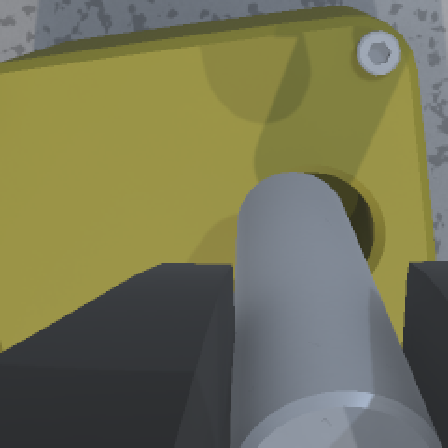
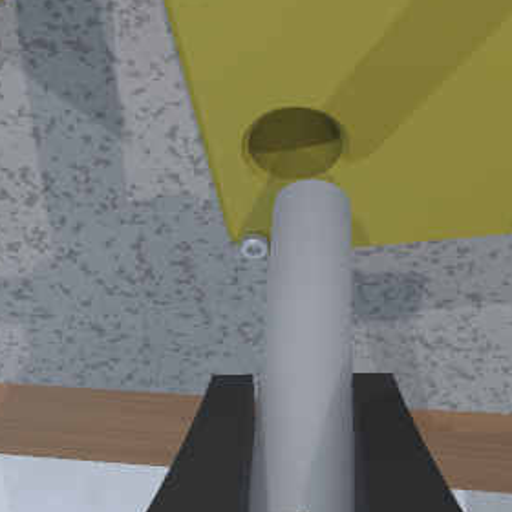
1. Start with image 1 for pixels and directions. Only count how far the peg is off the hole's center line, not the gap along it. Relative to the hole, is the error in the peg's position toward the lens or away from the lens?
Toward the lens
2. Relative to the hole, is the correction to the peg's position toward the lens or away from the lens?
Away from the lens
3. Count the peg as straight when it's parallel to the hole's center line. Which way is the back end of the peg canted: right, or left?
It's canted right.
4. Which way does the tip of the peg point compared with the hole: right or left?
Left
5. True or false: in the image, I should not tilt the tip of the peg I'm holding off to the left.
True
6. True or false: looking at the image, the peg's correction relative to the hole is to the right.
True
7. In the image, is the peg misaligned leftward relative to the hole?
Yes
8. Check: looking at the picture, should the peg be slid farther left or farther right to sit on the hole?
Farther right
